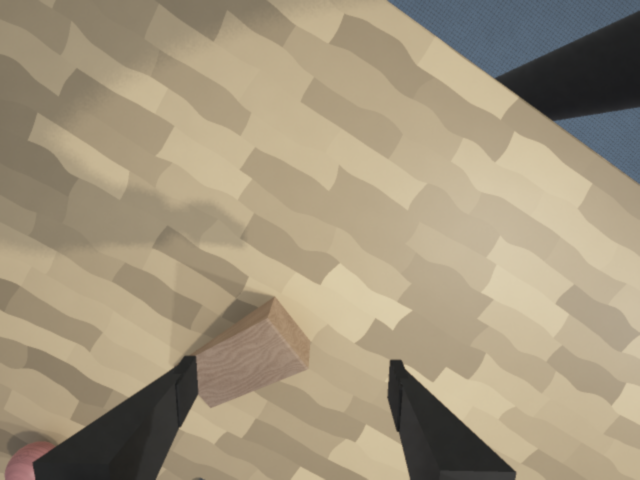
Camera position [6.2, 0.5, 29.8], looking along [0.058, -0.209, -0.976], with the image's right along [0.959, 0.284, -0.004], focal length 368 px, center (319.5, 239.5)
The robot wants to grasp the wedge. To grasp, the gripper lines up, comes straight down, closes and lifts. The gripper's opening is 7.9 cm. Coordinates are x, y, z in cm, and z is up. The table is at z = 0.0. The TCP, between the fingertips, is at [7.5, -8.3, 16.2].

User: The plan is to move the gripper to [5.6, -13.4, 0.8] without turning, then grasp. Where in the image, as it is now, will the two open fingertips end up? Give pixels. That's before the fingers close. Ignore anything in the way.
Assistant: [222, 316] and [315, 318]

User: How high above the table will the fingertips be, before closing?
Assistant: 0.8 cm

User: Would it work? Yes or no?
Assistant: No
